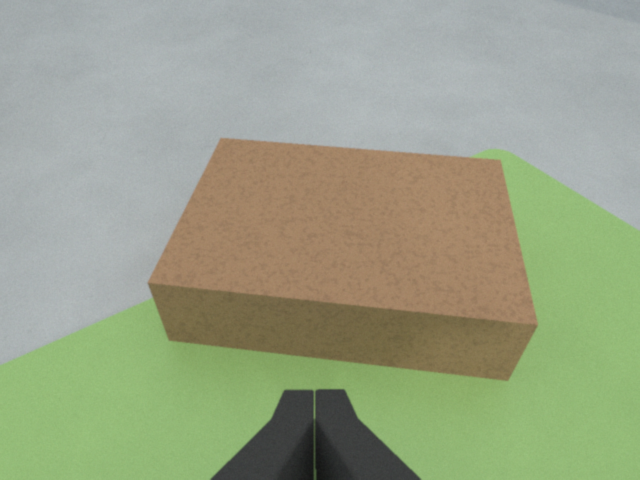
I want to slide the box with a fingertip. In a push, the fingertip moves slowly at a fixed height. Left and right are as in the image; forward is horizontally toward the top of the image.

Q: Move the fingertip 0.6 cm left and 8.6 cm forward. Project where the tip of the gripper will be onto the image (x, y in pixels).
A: [300, 217]

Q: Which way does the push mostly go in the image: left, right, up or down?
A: up

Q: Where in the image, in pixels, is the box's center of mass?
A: [346, 243]

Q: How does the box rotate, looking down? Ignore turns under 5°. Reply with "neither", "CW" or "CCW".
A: CW

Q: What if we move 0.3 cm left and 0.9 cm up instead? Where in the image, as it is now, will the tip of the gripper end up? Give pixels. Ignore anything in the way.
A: [304, 408]

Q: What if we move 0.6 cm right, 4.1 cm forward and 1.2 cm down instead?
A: [332, 329]

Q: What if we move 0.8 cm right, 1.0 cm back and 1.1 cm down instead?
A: [342, 476]
